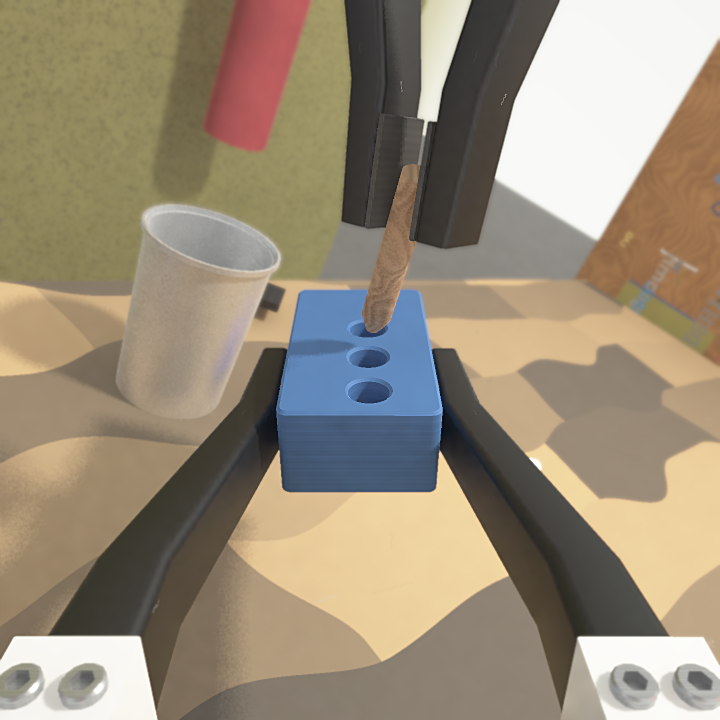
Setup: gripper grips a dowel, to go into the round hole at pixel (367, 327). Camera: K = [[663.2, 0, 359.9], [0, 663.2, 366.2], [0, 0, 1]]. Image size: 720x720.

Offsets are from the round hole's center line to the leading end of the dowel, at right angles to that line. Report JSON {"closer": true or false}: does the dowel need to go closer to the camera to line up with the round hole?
{"closer": false}

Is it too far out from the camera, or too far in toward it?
Too far in toward the camera, 9.7 mm.

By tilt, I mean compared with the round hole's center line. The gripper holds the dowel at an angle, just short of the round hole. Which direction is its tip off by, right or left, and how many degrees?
Left, 12 degrees

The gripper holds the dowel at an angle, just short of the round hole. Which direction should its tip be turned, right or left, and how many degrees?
Right, 12 degrees

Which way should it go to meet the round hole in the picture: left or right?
Left

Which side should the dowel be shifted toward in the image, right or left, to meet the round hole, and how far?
Left, 1.2 mm

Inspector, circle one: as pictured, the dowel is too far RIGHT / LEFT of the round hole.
Right

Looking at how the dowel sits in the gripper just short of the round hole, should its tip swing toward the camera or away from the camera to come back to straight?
Its tip should swing 14° toward the camera.

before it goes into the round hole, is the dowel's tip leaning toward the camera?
no
